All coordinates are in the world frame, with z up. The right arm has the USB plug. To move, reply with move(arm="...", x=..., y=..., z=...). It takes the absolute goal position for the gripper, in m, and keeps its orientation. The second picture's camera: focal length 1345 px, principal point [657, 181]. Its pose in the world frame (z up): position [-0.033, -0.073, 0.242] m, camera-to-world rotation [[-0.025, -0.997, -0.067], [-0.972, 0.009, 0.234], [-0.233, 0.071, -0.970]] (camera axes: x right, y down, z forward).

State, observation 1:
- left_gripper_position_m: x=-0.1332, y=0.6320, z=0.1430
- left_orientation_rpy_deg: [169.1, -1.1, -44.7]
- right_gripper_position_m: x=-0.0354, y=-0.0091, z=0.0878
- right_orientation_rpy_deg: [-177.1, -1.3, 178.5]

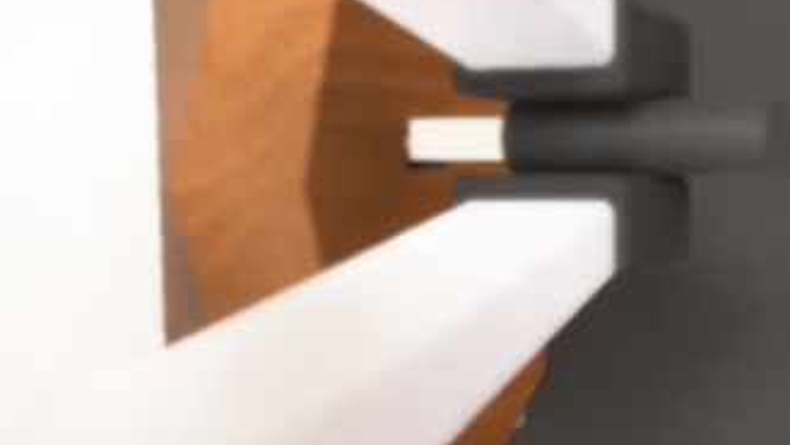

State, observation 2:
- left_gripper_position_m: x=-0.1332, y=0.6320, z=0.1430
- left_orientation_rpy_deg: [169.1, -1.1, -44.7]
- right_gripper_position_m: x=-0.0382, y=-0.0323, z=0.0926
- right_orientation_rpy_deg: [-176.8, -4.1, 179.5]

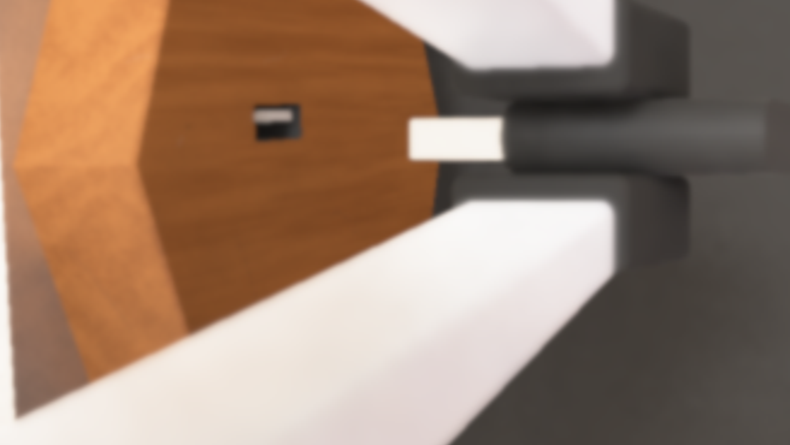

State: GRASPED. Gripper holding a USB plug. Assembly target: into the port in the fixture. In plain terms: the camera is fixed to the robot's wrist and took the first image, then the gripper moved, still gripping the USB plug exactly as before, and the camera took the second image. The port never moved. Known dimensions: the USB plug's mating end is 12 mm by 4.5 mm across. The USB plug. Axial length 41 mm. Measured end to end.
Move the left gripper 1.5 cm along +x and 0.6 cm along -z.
move(arm="left", x=-0.1182, y=0.6320, z=0.1370)

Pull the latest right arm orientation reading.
[-176.8, -4.1, 179.5]

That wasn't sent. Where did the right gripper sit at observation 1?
x=-0.0354, y=-0.0091, z=0.0878
